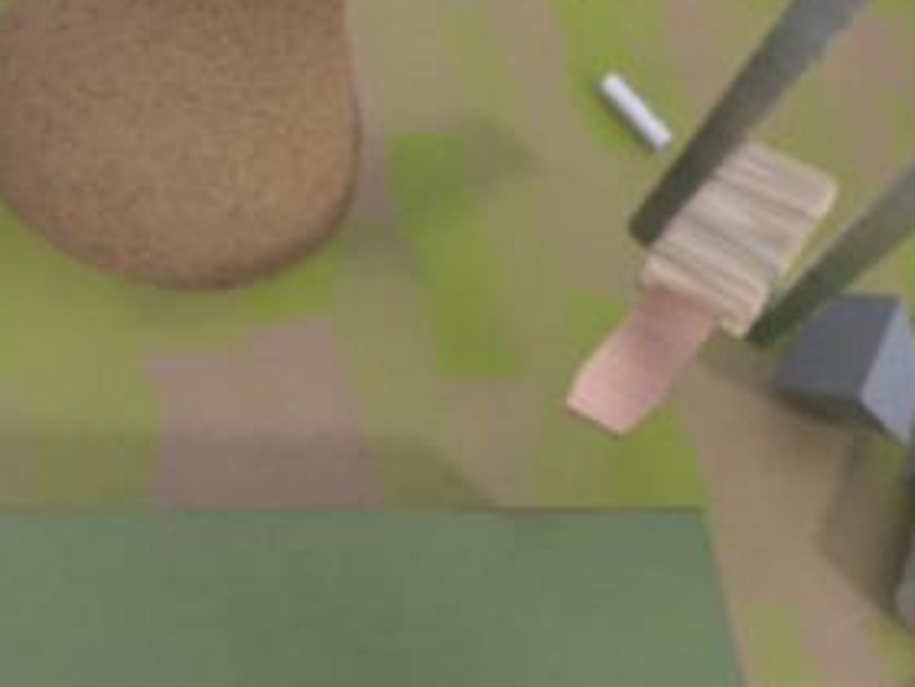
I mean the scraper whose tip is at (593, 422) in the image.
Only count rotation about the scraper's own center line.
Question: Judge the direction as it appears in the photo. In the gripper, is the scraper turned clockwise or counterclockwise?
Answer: counterclockwise
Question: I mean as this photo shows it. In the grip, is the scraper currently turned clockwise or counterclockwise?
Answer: counterclockwise
